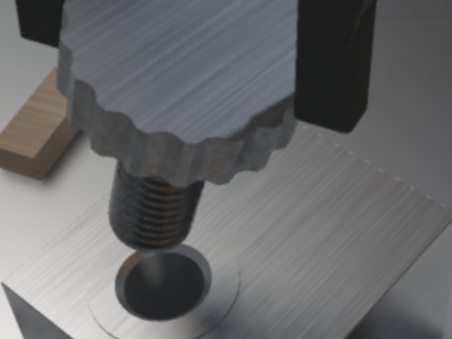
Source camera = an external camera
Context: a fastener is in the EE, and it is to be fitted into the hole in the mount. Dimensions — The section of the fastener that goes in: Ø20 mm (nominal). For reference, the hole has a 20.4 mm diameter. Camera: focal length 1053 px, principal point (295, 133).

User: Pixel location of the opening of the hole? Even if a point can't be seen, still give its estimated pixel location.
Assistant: (163, 280)

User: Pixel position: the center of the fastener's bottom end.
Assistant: (150, 218)

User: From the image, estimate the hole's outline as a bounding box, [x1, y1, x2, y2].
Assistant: [122, 247, 203, 314]

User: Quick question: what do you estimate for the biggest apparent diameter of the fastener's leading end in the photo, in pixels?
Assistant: 78 px

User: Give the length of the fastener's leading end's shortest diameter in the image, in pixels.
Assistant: 66 px

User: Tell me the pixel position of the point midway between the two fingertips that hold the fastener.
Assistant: (187, 71)

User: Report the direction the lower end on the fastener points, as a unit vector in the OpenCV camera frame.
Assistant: [-0.23, 0.57, 0.79]

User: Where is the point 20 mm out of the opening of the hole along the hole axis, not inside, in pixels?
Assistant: (152, 230)

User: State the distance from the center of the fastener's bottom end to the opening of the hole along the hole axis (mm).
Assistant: 24.6 mm

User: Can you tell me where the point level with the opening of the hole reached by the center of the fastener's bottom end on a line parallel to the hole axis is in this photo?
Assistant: (163, 280)

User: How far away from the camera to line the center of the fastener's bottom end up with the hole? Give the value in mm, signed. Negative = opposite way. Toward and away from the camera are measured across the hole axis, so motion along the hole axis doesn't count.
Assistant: 0.0

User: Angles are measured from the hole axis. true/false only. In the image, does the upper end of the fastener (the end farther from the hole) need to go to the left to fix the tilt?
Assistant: true

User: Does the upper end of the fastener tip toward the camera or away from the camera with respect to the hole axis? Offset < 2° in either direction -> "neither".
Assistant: toward

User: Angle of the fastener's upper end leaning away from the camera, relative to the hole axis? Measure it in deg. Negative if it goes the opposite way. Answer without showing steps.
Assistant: -11
